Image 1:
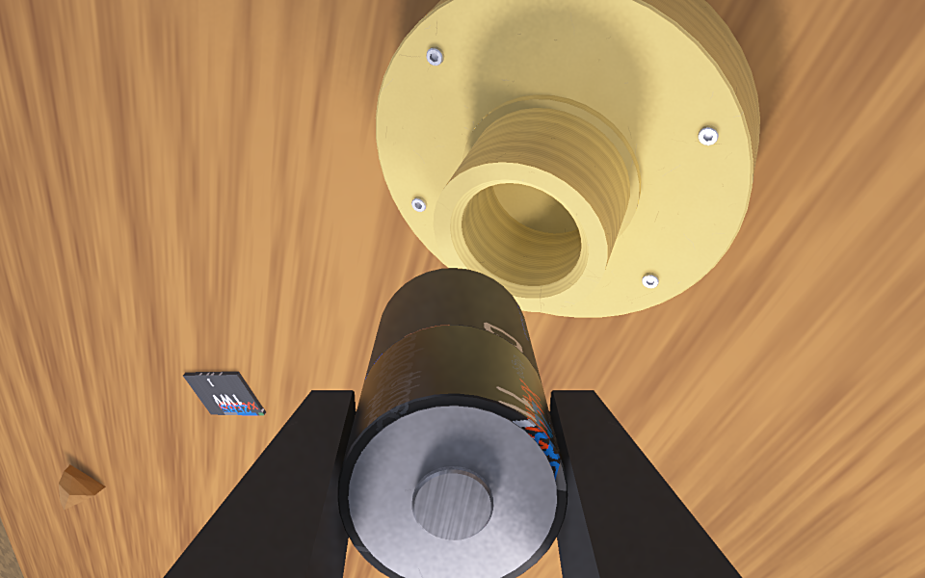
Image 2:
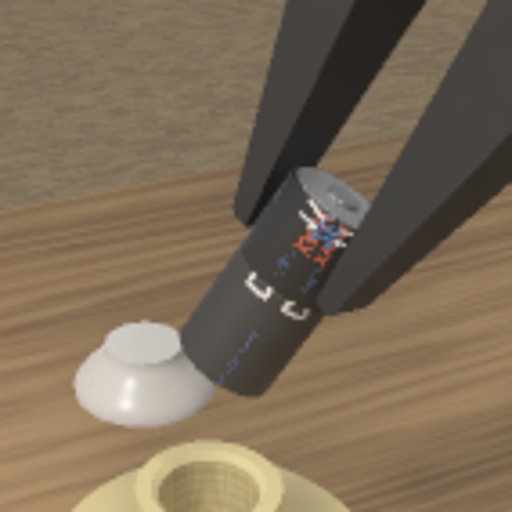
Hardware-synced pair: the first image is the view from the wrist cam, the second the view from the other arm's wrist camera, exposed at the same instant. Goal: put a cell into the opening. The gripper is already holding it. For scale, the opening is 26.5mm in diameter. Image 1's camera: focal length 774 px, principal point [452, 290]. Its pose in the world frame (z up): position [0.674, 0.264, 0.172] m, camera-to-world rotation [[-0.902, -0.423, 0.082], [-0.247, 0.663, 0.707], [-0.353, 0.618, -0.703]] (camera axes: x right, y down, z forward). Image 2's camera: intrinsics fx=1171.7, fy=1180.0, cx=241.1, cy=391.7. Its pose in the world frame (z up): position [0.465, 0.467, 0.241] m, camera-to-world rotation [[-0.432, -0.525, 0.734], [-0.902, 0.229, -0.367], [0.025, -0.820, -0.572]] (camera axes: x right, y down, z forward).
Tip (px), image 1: [452, 339]
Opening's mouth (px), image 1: [517, 242]
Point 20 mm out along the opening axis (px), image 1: [486, 301]
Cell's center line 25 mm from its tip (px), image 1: [452, 402]
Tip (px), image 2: [223, 360]
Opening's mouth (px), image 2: [209, 486]
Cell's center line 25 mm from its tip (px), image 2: [280, 283]
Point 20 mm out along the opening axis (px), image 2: [209, 423]
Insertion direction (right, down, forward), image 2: [-0.02, 0.82, 0.57]
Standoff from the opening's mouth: 36.4 mm
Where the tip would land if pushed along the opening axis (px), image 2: [221, 477]
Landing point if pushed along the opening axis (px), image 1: [514, 222]

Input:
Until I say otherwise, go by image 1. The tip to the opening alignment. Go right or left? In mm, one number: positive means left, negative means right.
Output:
-2.3

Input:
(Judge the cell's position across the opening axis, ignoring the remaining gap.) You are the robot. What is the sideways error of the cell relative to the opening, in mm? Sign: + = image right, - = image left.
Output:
-2.3 mm

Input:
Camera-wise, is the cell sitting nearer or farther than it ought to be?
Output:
nearer

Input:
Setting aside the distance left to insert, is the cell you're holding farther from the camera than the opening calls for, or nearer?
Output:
Nearer

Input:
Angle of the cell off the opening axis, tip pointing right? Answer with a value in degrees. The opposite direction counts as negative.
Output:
-10

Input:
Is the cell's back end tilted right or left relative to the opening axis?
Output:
Right

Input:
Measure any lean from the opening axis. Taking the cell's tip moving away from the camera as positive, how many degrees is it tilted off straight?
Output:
29°

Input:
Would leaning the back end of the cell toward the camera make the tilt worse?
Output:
Yes

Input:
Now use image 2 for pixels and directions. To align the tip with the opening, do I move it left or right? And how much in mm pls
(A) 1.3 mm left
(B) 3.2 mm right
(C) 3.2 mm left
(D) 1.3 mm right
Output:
C

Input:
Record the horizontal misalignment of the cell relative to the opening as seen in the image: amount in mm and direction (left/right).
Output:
3.2 mm right

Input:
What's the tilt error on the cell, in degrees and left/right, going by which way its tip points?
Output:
31° left
